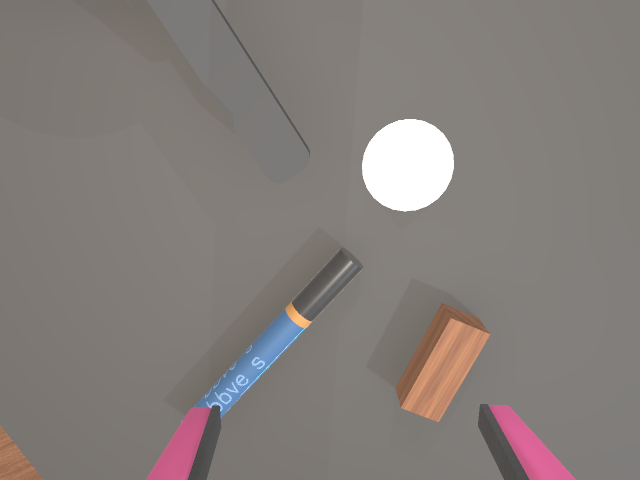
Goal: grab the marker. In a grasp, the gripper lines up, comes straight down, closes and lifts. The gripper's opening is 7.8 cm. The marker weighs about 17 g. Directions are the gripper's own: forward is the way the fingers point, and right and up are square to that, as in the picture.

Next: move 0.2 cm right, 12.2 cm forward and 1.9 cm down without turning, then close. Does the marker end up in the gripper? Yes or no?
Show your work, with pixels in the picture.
Open fingertips: (267, 307) and (408, 306)
Their height above the table: 0.5 cm
Way in: clear.
The fingers overlap it by 1.1 cm from their tips.
Width at the pads: 3.1 cm
Once gripped, the pads press on it about 5° from head-on.
Weight: about 17 g
Center of mass: (268, 347), 3.0 cm horizontally from the middle of where it's gripped
The pads can hold that.
Answer: Yes
